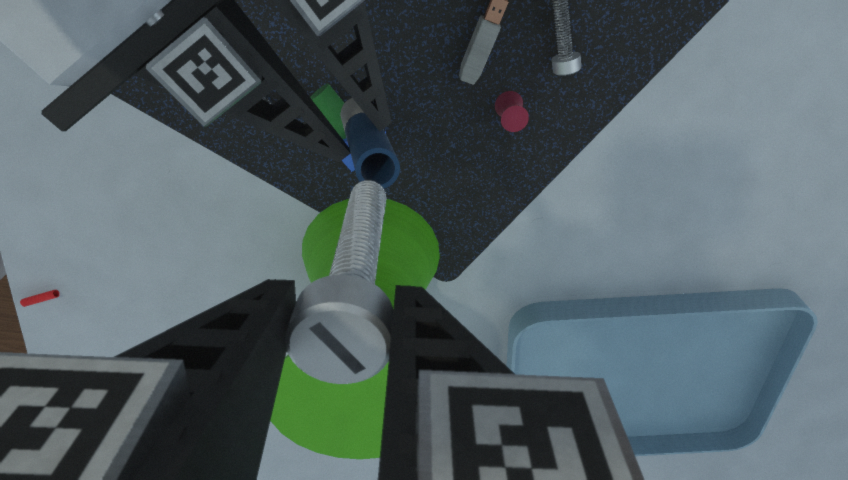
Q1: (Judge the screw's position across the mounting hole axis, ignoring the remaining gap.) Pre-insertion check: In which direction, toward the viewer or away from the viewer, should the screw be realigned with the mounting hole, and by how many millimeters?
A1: Away from the viewer, 1.4 mm

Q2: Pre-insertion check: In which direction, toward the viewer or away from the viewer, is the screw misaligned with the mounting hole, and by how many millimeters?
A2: Toward the viewer, 1.4 mm

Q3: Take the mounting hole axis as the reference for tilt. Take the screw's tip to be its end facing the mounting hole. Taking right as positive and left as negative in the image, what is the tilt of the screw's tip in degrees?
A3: 12°

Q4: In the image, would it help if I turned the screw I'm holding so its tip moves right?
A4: No

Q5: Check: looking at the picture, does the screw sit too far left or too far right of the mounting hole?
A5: Too far left

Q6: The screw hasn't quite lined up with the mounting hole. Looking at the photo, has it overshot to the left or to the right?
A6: It has overshot to the left.

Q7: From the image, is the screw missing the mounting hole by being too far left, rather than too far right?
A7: Yes
